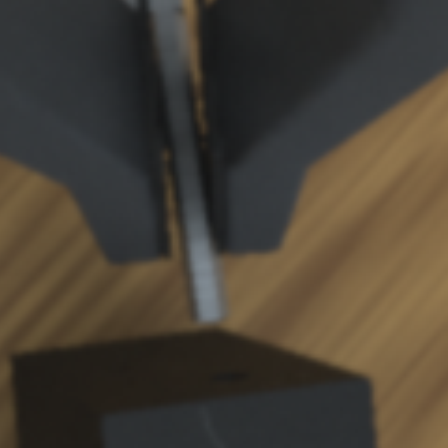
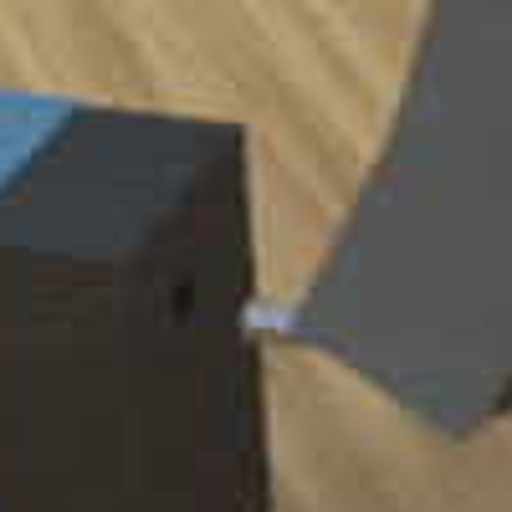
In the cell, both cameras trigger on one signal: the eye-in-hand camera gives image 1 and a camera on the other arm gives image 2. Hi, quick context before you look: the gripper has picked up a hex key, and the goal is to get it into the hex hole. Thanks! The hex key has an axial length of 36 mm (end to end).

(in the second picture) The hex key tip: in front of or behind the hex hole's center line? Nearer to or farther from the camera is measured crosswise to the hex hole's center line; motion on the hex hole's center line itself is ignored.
behind
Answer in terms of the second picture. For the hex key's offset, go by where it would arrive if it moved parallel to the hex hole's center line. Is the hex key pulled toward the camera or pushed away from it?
pushed
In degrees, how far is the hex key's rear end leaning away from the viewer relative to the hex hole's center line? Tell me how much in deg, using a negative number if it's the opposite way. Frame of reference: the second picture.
+3
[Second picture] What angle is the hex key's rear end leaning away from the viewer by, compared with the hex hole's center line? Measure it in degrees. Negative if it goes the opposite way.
+3
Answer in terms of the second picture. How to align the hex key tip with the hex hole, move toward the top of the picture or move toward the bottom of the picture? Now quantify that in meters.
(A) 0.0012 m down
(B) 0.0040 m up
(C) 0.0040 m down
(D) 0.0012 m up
D
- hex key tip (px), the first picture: x=210, y=320
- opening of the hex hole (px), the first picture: x=229, y=376
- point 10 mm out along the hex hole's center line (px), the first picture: x=221, y=280
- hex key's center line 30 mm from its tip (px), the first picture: x=168, y=38
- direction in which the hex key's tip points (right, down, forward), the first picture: [0.15, 0.99, -0.01]
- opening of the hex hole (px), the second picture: x=183, y=299
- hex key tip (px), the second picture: x=247, y=321
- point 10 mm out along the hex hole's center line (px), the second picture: x=285, y=313
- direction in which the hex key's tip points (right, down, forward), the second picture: [-0.97, -0.11, 0.24]
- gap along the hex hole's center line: 0.0058 m
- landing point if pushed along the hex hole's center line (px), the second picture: x=188, y=312
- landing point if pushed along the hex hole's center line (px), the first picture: x=215, y=375
